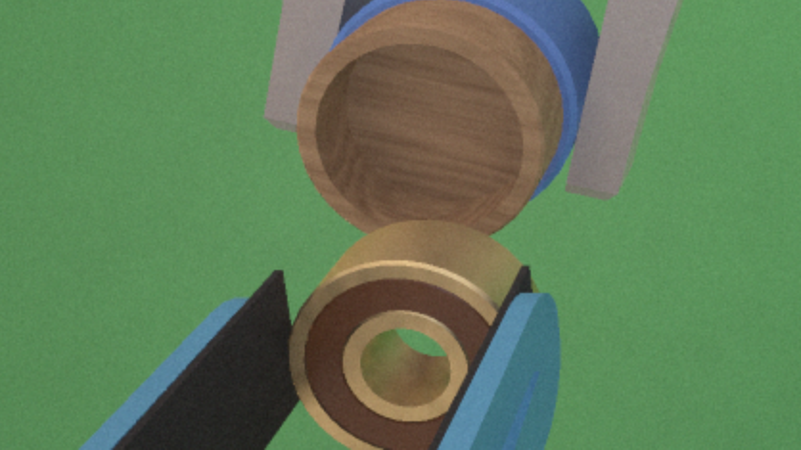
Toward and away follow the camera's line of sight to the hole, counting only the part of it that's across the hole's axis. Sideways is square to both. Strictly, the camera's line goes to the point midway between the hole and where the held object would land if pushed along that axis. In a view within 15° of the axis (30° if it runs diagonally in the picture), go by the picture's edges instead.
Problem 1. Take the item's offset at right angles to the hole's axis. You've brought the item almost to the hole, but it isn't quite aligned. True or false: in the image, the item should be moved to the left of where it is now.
True
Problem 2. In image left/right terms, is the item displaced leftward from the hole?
No
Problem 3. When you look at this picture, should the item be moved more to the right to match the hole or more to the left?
left
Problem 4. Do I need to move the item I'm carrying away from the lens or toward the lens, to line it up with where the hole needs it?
I need to move it toward the lens.
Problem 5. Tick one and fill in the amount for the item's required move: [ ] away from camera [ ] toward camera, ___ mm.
Toward camera, 7.5 mm
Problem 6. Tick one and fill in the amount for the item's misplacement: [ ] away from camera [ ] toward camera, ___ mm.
Away from camera, 7.5 mm
